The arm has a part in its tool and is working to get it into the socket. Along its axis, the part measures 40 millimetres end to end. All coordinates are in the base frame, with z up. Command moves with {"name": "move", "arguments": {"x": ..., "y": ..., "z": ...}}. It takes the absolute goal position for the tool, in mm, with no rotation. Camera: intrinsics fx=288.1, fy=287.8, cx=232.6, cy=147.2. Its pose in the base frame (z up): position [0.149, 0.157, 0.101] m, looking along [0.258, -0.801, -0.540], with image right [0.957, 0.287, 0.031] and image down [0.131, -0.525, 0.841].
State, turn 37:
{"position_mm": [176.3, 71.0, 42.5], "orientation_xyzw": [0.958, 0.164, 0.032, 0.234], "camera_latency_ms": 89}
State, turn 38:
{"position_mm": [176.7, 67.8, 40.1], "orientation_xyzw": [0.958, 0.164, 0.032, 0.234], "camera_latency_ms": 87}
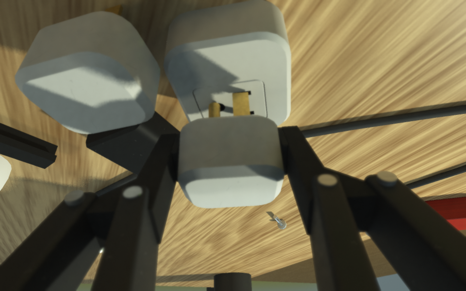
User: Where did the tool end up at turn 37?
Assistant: [176.3, 71.0, 42.5]

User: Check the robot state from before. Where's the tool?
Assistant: [176.7, 67.8, 40.1]

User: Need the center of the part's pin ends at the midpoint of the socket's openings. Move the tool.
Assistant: {"name": "move", "arguments": {"x": 178.7, "y": 66.8, "z": 39.6}}

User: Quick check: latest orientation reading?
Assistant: [0.958, 0.164, 0.032, 0.234]
